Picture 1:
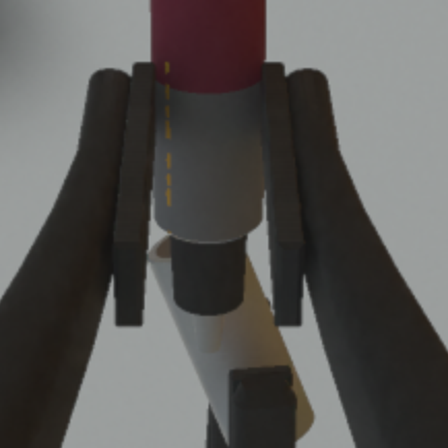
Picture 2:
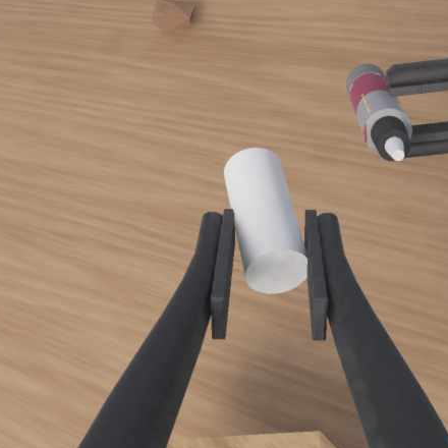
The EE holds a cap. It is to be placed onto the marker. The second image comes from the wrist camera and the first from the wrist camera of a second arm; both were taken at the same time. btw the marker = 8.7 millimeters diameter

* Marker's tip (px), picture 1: [208, 347]
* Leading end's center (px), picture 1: [190, 239]
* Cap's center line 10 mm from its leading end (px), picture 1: [217, 303]
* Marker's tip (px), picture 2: [398, 155]
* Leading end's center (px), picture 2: [252, 169]
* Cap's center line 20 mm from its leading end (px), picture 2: [268, 233]
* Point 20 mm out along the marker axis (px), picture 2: [413, 189]
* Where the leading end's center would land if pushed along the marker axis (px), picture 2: [252, 161]
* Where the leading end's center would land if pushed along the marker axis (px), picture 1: [190, 208]
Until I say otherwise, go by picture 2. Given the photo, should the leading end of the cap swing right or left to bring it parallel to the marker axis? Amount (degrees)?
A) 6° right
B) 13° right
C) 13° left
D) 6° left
A
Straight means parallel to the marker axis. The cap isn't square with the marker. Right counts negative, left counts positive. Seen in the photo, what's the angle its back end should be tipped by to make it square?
6°
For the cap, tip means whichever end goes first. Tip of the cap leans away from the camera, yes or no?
No
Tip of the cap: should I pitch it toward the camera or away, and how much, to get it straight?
Away, 22°
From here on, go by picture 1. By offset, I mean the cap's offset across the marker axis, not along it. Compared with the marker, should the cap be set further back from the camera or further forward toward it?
Further forward
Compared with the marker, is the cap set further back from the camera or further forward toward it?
Further back
